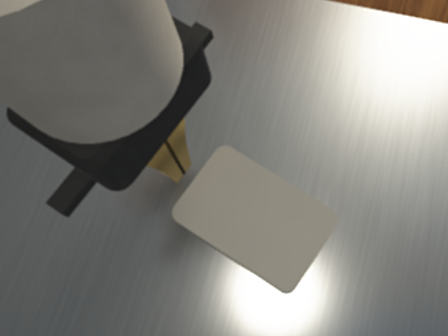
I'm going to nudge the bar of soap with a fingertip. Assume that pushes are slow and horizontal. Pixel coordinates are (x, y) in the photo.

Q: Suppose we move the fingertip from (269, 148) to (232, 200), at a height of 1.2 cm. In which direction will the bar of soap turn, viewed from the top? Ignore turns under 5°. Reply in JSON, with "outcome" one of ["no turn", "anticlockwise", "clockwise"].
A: {"outcome": "anticlockwise"}
